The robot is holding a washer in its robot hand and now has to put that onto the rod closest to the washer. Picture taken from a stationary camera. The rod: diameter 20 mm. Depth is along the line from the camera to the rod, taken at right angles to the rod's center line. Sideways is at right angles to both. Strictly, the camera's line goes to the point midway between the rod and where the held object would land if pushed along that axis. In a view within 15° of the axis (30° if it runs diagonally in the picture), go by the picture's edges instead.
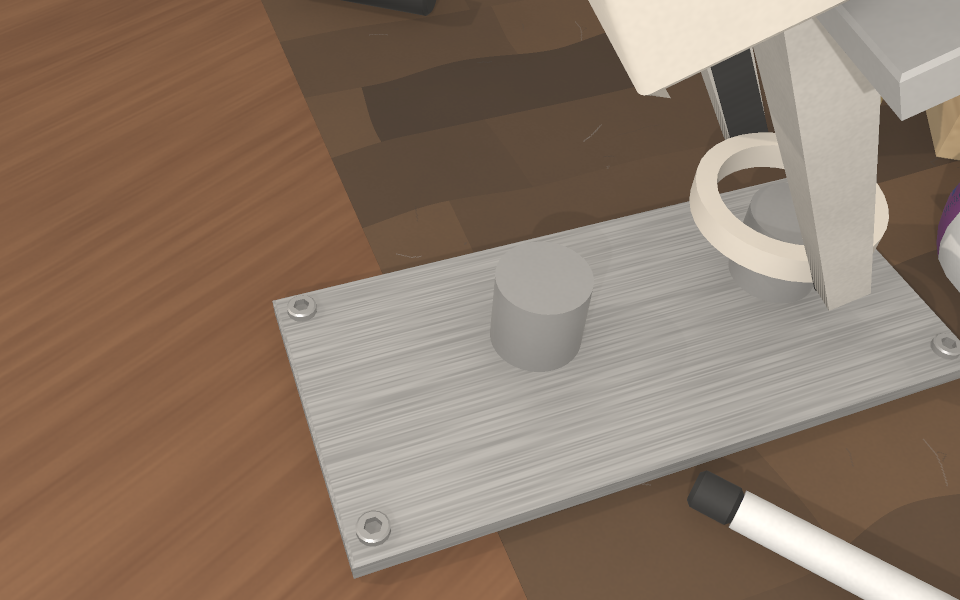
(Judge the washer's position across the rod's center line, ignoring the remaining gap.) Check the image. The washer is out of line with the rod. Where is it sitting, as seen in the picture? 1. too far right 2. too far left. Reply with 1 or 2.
2

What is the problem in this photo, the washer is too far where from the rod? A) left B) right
A

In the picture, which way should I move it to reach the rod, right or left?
right

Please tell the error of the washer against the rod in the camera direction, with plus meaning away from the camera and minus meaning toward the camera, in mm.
-5 mm

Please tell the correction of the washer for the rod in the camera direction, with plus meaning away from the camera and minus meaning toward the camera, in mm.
+5 mm

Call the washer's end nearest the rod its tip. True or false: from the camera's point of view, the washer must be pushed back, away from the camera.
True
